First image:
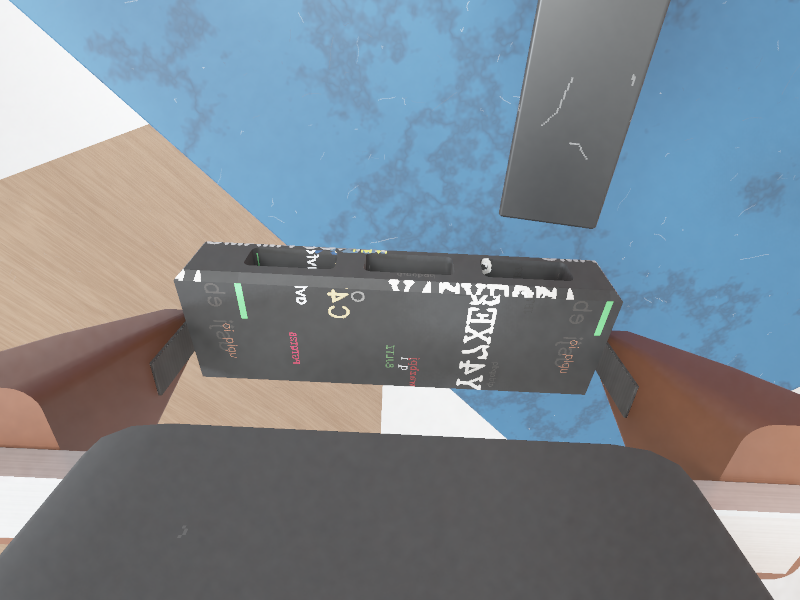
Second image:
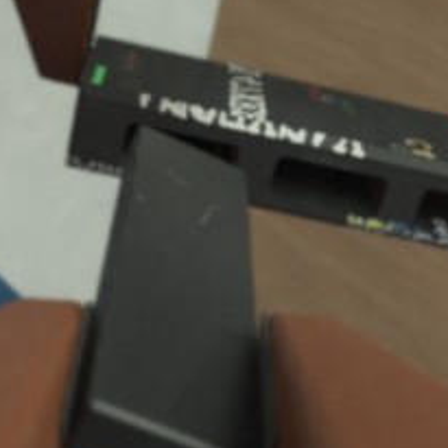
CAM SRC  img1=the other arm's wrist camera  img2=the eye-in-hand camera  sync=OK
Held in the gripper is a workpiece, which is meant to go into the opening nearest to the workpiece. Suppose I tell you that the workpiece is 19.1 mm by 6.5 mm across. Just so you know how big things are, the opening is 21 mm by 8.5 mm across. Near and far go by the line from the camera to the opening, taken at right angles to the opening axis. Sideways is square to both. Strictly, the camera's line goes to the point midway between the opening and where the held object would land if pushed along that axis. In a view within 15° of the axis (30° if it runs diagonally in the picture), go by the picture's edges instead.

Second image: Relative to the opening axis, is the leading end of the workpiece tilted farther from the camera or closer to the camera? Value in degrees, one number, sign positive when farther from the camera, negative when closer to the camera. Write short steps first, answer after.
If it were straight, the workpiece would be seen about 23° from end-on
It's seen about 23° from end-on
Its tail end leans 23 - 23 = 0°
Final answer: 0

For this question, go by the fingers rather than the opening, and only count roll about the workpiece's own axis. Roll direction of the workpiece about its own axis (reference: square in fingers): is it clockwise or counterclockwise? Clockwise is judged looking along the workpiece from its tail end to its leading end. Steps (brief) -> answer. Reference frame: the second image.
Across its leading end, its midline runs from (135, 141) to (234, 185)
Square in the fingers, that would run from (130, 160) to (240, 167)
So it's rolled about 22° clockwise
Final answer: Clockwise

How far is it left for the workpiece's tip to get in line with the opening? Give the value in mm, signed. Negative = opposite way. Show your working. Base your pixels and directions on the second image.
Leading end at (185, 163), opening at (180, 155)
Gap along the axis ≈ 15.7 mm
Pushed straight in, it lands at (187, 129)
Its miss has a component of 5.6 px right
Scale that way ≈ 5.59 px/mm
Offset = 5.6 / 5.59 = 1.0 mm
Final answer: 1.0

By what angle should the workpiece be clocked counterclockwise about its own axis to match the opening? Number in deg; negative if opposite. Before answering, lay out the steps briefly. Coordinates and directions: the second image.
Across its leading end, its midline runs from (135, 141) to (234, 185)
Matched to the opening, that would run from (131, 151) to (239, 175)
So it's rolled about 13° clockwise
Final answer: 13

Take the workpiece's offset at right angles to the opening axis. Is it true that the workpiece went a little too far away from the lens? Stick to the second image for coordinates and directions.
No

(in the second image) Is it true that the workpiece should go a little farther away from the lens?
Yes
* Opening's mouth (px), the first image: (525, 269)
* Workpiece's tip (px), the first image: (545, 217)
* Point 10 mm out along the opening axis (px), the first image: (534, 231)
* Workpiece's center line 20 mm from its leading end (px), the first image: (571, 114)
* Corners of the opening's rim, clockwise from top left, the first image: (479, 258), (564, 262), (575, 281), (483, 276)
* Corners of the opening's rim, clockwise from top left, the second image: (127, 120), (242, 146), (231, 188), (118, 164)
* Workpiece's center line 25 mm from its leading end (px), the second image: (181, 232)
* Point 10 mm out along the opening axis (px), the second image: (178, 177)
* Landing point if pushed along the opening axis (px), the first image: (529, 281)
